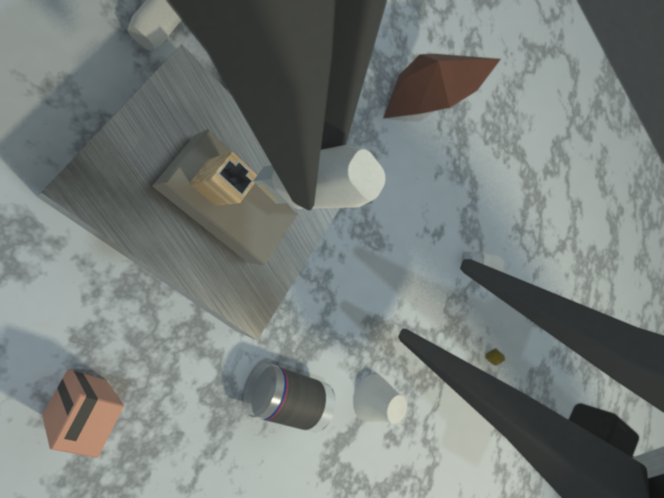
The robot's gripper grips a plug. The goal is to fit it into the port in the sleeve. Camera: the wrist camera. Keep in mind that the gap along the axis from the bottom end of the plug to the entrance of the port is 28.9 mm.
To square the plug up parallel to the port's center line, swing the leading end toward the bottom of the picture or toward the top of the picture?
Down
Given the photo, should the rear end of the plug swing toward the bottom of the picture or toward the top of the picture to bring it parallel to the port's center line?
Up
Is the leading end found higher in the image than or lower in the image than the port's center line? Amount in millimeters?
Lower, 5.2 mm
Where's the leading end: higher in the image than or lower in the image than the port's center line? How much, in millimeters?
Lower, 5.2 mm
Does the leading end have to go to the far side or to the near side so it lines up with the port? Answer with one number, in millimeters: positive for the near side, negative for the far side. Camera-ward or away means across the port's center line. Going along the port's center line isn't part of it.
-2.2
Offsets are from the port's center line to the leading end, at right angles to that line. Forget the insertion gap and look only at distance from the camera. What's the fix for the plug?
Move it away from the camera.
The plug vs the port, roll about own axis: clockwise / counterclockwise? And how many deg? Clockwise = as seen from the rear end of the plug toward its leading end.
0°
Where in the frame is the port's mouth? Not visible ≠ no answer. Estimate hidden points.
(235, 177)
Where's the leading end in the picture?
(269, 185)
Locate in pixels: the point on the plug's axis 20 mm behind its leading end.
(302, 181)
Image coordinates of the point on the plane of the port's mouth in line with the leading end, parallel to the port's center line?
(233, 191)
